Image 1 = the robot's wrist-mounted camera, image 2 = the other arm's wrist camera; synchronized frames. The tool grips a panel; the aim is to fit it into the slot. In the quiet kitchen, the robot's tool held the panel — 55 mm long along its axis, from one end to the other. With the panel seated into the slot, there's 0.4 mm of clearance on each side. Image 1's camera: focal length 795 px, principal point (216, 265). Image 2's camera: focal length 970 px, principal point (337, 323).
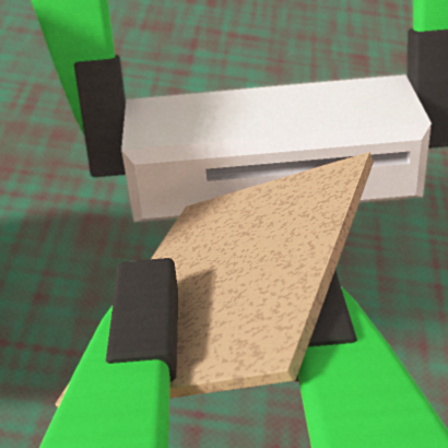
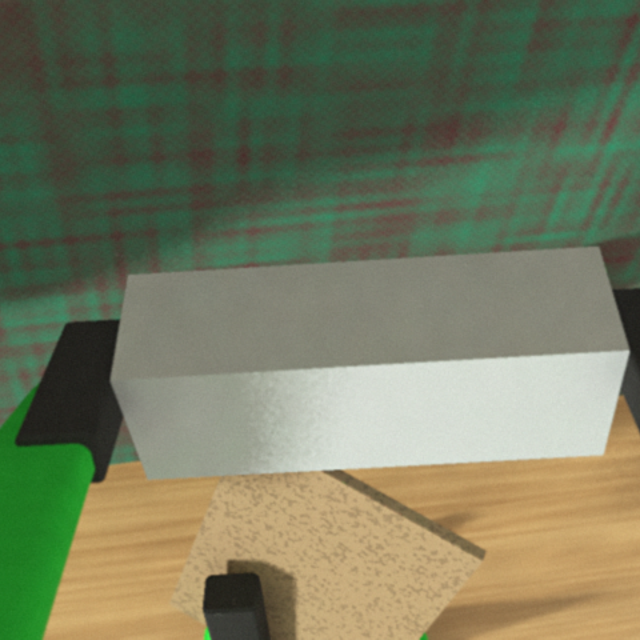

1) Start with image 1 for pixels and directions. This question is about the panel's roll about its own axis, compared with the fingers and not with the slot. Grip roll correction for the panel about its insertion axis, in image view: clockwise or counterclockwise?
clockwise
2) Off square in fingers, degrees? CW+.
-24°
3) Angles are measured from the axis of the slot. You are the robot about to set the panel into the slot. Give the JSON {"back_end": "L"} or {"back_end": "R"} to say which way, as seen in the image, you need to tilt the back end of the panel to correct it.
{"back_end": "R"}
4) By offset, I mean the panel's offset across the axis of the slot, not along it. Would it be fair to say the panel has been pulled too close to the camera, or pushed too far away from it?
pulled
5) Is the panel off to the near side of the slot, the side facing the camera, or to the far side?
near
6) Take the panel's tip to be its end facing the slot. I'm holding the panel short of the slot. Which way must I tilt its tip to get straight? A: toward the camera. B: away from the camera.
A
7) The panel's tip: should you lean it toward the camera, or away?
toward
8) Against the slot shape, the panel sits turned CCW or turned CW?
CCW
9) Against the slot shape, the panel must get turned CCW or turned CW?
CW
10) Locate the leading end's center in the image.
(273, 184)
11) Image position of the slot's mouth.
(308, 166)
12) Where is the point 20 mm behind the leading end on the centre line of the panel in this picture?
(241, 246)
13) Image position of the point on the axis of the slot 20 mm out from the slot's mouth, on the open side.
(323, 226)
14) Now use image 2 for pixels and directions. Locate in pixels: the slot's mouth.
(415, 437)
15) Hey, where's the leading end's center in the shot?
(363, 487)
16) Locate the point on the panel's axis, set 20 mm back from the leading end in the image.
(321, 557)
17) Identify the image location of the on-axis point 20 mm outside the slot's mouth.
(415, 513)
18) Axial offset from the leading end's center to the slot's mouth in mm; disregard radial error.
8.7 mm
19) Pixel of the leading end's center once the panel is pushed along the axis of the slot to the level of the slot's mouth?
(361, 453)
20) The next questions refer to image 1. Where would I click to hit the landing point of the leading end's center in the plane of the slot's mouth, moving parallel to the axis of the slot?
(269, 160)
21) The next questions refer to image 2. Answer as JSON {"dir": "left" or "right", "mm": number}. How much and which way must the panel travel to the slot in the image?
{"dir": "right", "mm": 7.5}
